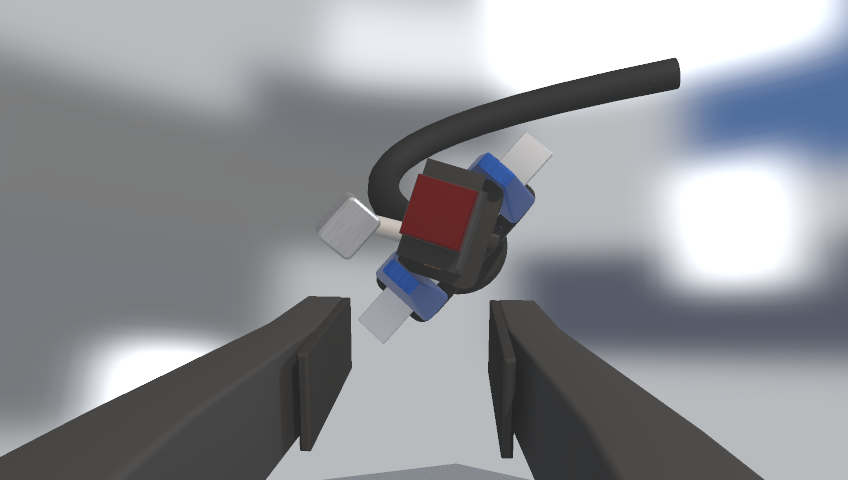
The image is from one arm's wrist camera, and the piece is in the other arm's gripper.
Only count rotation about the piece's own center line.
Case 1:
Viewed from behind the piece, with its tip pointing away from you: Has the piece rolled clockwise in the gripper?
yes
